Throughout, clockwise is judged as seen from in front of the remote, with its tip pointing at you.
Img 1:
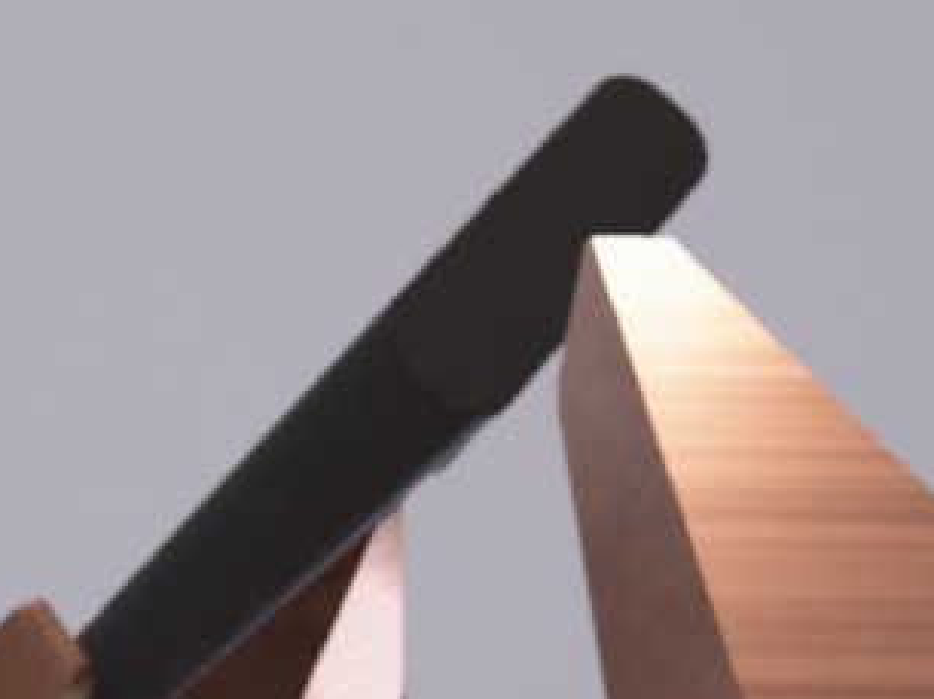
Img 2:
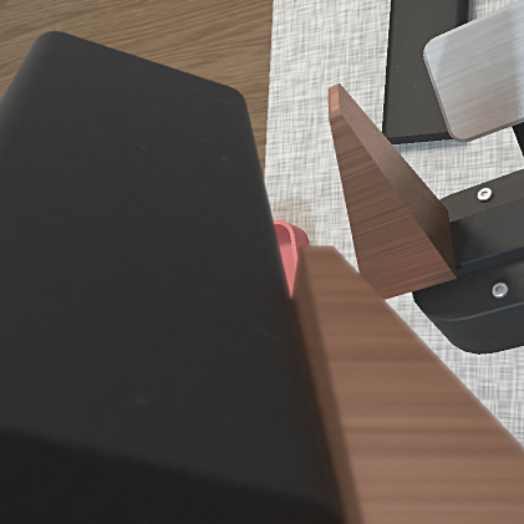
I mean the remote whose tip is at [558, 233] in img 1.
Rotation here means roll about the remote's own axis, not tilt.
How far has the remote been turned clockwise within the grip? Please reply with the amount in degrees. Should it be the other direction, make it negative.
-17
